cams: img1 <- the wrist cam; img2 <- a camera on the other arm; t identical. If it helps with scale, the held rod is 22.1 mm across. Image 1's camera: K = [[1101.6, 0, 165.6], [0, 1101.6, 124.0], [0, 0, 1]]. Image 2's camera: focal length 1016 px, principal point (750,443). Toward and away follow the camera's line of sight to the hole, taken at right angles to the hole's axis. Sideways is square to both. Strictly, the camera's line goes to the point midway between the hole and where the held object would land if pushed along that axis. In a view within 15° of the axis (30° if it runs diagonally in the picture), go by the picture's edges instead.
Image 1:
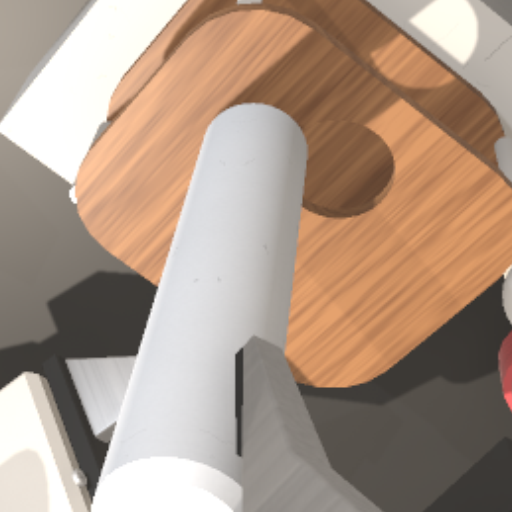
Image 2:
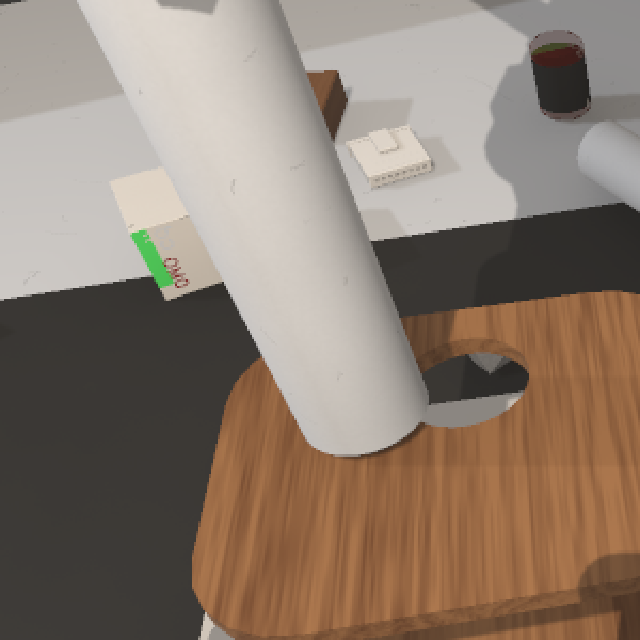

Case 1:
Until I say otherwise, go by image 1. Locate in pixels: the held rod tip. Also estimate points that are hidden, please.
(255,146)

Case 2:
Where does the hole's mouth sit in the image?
(337,170)

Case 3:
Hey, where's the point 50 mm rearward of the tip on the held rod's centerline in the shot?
(228,277)

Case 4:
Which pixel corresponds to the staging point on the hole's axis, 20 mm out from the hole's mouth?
(335,221)

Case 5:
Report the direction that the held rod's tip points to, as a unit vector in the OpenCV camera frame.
[0.17, -0.43, 0.89]

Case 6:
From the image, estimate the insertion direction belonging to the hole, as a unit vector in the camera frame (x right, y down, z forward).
[0.15, -0.46, 0.87]

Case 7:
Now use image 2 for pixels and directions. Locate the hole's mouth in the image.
(464,380)

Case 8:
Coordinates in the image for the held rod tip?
(369,418)

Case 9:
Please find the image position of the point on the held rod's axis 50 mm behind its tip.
(258,171)

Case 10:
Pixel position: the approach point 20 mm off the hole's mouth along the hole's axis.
(438,295)

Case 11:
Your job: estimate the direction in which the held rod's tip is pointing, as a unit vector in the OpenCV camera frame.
[0.05, 0.69, 0.72]

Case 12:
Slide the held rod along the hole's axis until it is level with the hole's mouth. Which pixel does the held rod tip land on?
(370,420)

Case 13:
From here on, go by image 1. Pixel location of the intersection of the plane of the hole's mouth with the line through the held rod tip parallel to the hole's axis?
(255,145)

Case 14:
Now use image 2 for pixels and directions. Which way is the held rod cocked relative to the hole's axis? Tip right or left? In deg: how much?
Right, 1°

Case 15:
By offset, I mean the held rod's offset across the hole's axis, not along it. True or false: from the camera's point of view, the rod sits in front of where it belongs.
True

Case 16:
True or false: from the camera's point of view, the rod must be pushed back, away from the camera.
True

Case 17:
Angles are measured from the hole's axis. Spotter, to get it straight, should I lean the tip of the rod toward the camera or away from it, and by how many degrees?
Away from the camera, 2°

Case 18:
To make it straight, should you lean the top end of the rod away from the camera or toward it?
toward

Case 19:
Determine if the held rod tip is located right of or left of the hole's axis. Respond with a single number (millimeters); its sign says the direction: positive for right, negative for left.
-17.9

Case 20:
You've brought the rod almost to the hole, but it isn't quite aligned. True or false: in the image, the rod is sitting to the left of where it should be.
True

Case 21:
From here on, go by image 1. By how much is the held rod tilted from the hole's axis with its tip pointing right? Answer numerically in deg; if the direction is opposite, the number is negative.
+1
